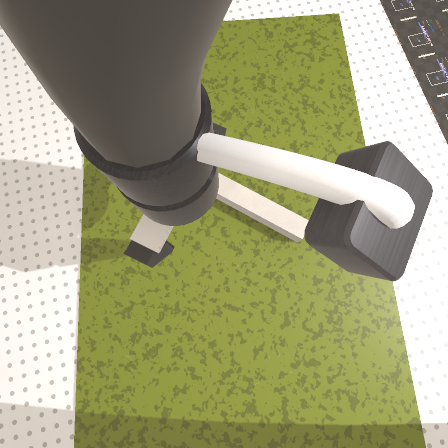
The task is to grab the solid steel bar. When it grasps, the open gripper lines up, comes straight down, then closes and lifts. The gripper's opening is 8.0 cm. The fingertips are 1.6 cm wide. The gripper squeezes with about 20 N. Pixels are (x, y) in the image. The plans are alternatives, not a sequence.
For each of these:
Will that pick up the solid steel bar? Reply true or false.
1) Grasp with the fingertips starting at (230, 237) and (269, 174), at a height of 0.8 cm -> true
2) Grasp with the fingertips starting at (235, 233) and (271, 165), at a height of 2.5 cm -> false
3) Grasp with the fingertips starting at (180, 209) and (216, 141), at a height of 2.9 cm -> false
